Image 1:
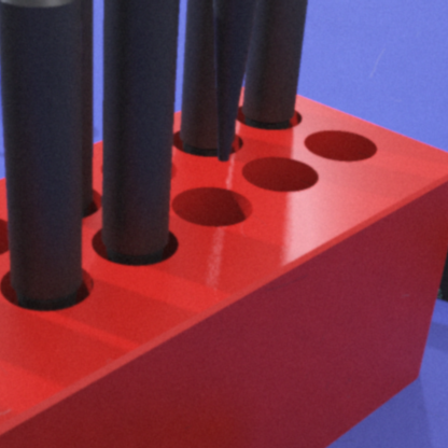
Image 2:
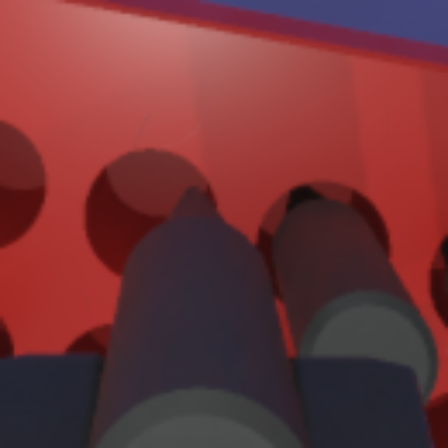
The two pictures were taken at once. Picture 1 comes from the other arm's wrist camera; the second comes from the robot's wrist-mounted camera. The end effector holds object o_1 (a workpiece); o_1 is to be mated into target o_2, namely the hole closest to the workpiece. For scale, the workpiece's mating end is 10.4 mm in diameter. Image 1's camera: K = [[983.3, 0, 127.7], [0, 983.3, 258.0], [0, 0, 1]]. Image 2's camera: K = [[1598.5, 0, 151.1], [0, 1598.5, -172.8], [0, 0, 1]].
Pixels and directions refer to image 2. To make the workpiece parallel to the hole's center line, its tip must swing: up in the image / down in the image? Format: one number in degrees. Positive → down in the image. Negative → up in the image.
0

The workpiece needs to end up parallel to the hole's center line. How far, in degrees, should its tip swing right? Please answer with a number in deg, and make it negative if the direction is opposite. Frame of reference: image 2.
0

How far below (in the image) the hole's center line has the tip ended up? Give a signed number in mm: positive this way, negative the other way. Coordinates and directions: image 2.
-4.6

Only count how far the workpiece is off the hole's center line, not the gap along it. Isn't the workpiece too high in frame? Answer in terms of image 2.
Yes
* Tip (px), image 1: (223, 159)
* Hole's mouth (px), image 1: (212, 206)
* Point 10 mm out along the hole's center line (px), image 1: (215, 159)
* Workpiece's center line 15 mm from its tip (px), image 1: (229, 80)
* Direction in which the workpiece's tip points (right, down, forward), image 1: [-0.02, 0.84, 0.54]
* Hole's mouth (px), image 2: (150, 216)
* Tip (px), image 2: (194, 195)
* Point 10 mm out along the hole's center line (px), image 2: (148, 232)
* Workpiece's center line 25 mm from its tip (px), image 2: (194, 239)
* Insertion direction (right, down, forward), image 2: [0.03, 0.07, 1.00]
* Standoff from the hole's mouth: 13.4 mm
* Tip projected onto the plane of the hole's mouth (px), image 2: (194, 177)
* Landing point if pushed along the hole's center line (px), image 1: (218, 224)
